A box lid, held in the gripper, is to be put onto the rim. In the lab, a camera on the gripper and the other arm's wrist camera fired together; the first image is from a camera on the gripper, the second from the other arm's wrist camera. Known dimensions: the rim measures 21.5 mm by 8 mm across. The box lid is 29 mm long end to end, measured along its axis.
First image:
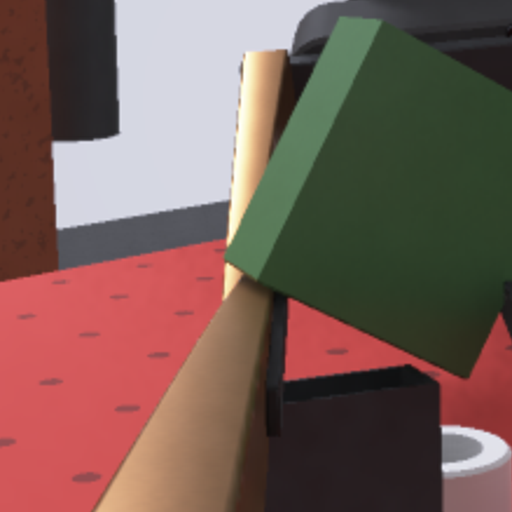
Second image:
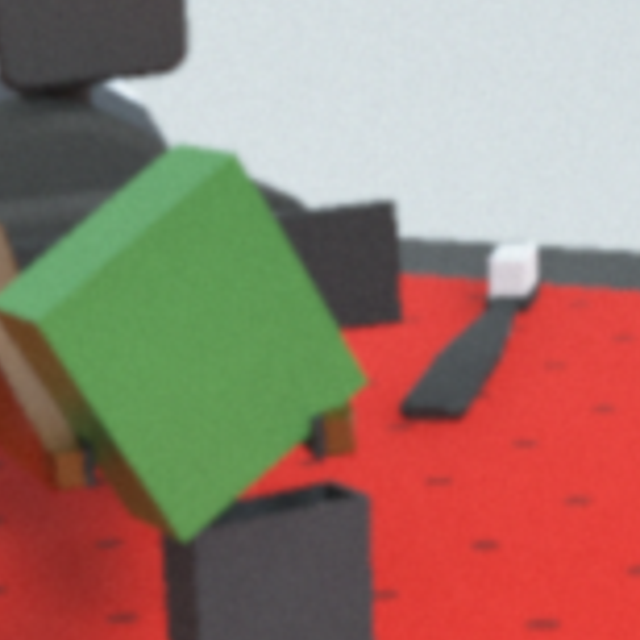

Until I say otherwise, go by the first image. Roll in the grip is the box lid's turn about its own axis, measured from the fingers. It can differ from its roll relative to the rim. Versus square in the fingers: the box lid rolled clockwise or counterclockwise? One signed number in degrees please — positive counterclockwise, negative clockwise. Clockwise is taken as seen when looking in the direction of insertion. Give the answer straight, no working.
22
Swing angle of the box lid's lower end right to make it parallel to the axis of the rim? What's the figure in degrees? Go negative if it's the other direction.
28
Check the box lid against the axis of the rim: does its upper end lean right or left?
Right
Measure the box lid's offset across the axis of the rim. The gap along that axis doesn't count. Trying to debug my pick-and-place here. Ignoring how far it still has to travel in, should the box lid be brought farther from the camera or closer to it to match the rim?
Closer
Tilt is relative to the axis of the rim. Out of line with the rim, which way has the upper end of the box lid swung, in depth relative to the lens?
Away from the lens
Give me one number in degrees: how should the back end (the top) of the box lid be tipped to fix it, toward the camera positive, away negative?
+11°
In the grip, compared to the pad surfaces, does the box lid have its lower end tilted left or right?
Left
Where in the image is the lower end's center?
(343, 320)
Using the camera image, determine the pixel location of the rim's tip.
(329, 385)
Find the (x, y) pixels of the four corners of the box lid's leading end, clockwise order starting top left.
(221, 259), (420, 353), (467, 381), (255, 282)
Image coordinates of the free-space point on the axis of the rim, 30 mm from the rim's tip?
(319, 96)
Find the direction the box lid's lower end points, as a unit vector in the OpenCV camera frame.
[-0.44, 0.90, -0.08]
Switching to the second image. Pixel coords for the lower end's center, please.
(249, 452)
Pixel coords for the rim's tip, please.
(264, 504)
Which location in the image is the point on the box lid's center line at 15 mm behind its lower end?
(178, 339)
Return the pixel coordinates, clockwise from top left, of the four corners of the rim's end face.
(158, 515), (332, 478), (370, 494), (193, 532)
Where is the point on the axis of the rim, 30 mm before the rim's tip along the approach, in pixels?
(250, 218)
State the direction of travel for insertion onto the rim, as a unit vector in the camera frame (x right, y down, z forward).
[0.08, 0.91, 0.40]
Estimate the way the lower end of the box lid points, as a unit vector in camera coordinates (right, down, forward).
[0.52, 0.67, 0.53]
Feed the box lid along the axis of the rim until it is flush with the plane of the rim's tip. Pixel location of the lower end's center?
(252, 511)
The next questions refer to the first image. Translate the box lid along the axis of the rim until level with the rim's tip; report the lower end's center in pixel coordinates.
(345, 380)
